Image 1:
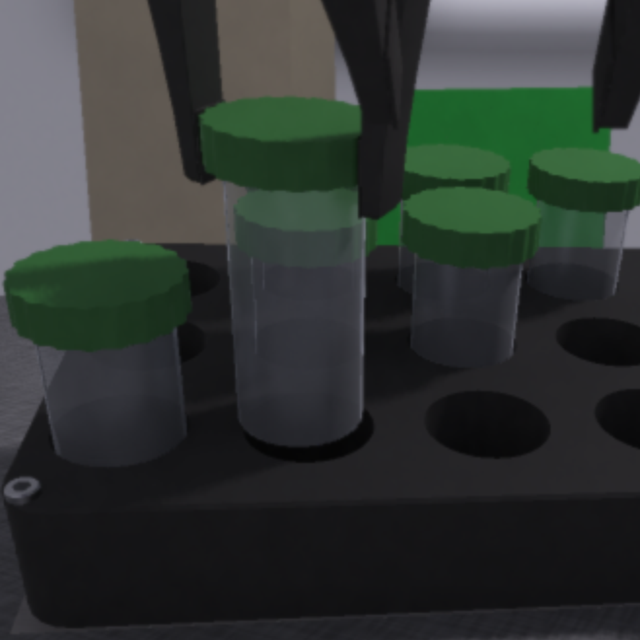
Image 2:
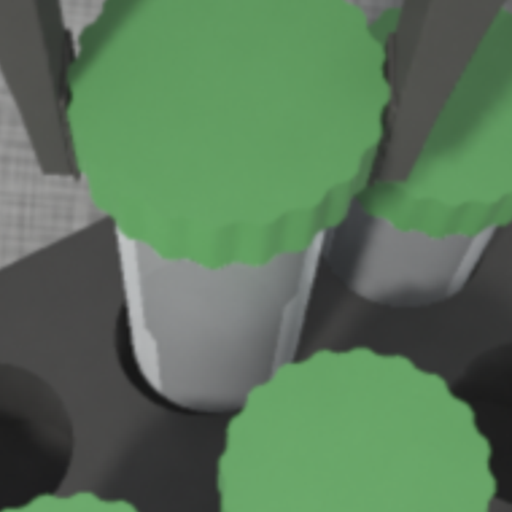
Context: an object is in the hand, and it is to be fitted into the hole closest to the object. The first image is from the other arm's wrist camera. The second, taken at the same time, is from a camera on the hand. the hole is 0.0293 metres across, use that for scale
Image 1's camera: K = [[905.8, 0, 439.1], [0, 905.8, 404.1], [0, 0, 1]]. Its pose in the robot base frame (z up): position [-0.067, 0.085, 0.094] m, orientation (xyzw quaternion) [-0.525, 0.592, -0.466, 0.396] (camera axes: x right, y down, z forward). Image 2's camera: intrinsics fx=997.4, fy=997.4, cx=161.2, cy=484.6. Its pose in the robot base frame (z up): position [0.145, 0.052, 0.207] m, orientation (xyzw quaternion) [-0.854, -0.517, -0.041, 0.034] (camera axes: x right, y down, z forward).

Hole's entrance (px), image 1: (309, 425)
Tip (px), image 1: (300, 416)
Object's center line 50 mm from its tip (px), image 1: (295, 200)
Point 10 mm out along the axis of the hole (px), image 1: (308, 386)
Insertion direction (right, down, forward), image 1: [-0.06, 0.86, 0.52]
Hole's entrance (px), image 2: (199, 335)
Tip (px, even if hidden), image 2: (214, 337)
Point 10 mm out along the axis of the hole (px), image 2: (199, 309)
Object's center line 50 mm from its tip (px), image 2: (222, 170)
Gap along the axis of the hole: 1 mm
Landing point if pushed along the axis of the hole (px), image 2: (214, 340)
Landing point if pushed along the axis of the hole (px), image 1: (301, 420)
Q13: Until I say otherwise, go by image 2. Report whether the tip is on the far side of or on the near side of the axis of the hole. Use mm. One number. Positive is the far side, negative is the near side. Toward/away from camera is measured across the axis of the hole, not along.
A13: -1
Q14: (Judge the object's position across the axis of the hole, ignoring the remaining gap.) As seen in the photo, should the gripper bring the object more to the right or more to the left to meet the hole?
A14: It should bring it more to the left.
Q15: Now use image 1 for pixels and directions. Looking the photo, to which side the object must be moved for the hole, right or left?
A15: Right
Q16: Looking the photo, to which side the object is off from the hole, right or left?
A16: Left
